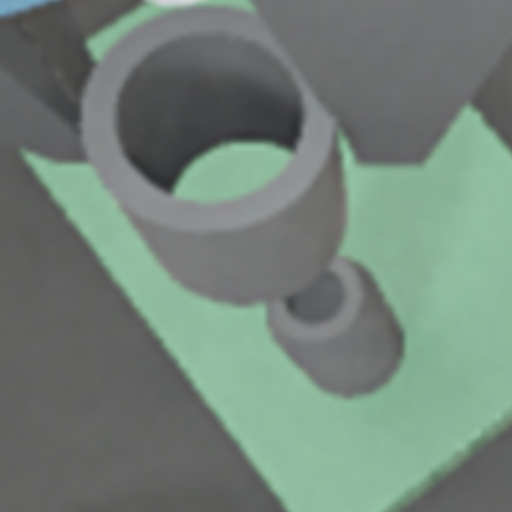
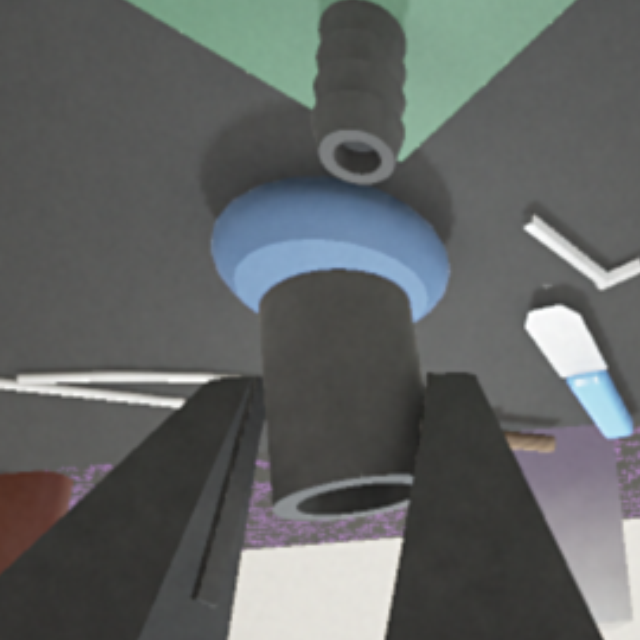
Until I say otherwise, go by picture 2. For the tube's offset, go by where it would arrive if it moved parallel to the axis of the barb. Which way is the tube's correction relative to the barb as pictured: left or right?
Right
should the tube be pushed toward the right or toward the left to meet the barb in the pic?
toward the right
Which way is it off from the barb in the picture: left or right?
Left
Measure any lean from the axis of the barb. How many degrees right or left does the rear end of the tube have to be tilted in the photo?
8.3° left.
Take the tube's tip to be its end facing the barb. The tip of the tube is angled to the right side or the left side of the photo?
It is angled to the left side.
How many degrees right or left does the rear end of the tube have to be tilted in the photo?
8.3° left.
